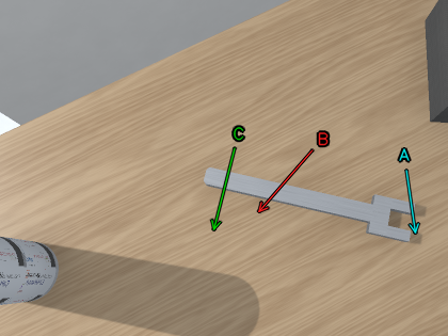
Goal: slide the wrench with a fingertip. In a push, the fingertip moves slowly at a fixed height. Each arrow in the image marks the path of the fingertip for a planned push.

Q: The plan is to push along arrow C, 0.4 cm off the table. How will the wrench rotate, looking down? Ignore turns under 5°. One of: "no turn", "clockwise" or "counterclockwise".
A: counterclockwise
